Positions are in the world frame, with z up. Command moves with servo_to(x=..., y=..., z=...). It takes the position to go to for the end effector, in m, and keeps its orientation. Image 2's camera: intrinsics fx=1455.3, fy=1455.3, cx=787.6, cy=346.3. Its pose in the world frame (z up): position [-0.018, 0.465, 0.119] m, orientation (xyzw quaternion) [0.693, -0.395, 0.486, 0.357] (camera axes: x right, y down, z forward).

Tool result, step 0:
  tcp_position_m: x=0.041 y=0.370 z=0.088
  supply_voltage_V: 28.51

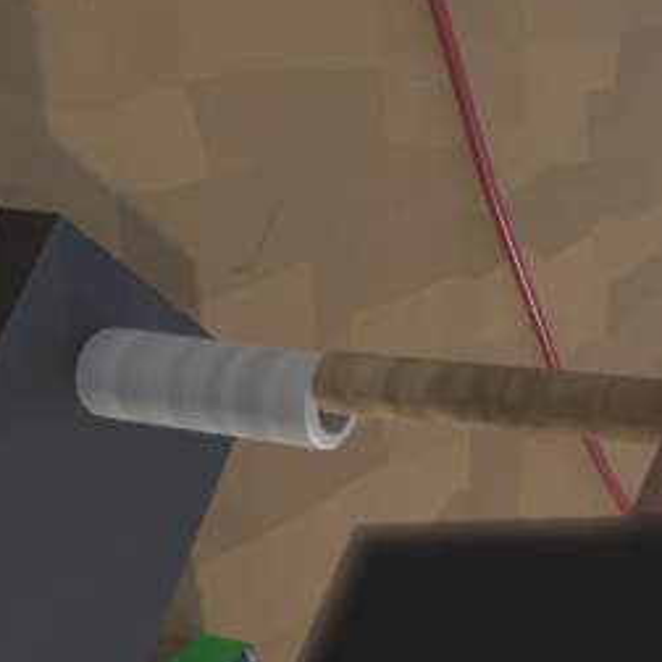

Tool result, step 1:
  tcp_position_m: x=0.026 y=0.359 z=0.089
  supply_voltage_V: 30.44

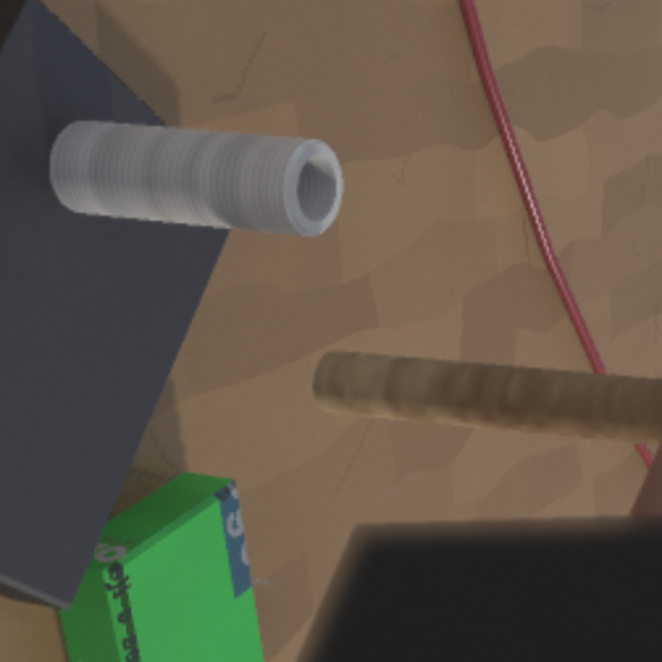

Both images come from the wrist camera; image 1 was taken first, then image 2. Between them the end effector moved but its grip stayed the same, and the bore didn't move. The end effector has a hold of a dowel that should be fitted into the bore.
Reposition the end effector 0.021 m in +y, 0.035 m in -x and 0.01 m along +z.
servo_to(x=-0.009, y=0.380, z=0.099)
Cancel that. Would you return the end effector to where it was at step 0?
servo_to(x=0.041, y=0.370, z=0.088)
